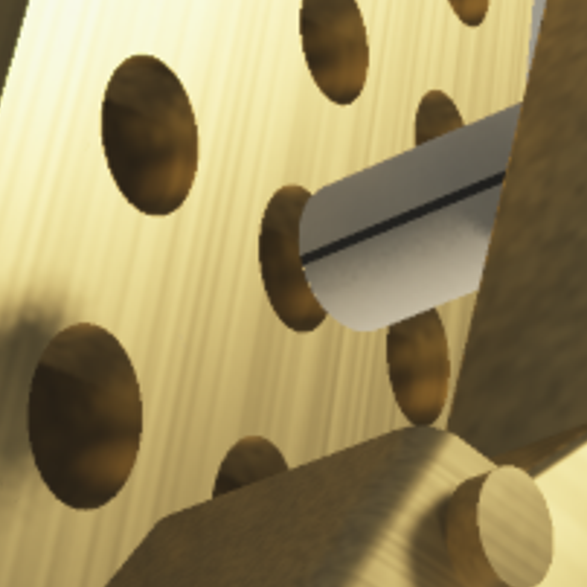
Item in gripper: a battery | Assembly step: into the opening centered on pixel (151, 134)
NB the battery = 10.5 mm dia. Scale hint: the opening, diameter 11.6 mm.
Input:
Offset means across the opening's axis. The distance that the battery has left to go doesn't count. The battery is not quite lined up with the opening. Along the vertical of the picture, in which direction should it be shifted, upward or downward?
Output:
Upward

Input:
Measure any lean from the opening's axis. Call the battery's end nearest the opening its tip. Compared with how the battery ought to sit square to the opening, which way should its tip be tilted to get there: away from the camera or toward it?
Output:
Toward it

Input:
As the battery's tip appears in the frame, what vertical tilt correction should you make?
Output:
Tip tilted up

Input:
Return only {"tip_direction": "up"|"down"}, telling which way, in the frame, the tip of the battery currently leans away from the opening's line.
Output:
{"tip_direction": "down"}

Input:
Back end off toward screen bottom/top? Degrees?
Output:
Toward screen top, 10°
